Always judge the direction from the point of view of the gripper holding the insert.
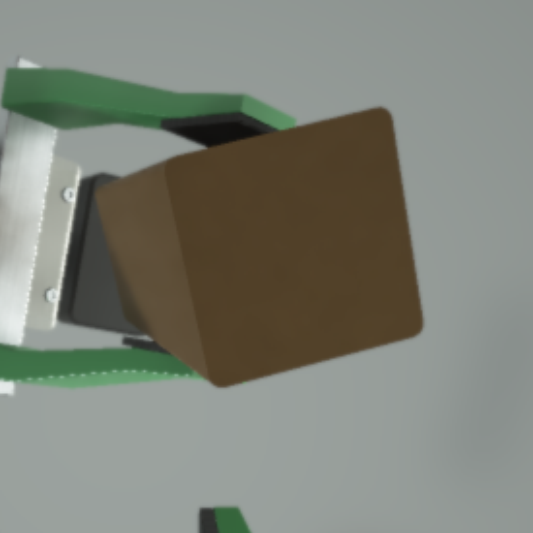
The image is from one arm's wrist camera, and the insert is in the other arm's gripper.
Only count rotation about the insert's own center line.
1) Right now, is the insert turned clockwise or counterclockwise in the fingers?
clockwise
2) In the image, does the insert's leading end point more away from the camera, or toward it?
toward
